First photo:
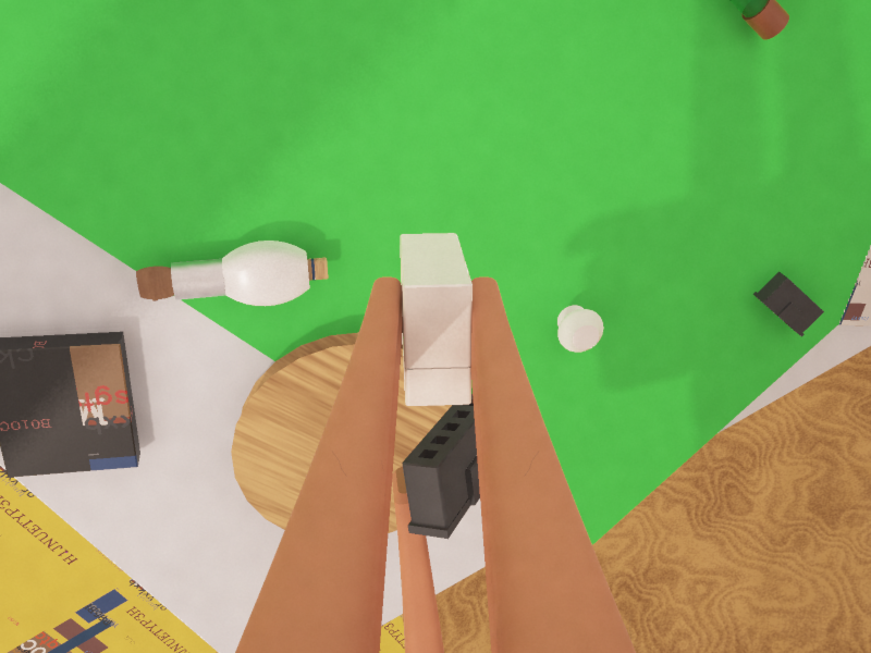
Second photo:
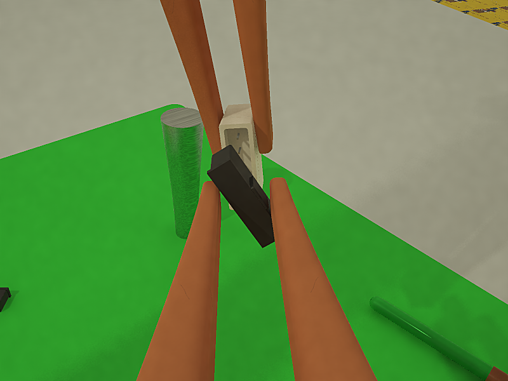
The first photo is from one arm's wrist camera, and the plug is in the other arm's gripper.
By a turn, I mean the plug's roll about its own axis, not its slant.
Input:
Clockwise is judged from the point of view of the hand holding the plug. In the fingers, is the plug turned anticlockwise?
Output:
Yes
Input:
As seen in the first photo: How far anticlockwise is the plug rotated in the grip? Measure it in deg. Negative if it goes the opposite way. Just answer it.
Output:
-30.0
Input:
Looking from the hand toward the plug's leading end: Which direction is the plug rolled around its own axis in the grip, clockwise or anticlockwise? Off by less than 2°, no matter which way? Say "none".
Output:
Anticlockwise
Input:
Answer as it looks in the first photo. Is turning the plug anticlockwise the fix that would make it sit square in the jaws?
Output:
Yes
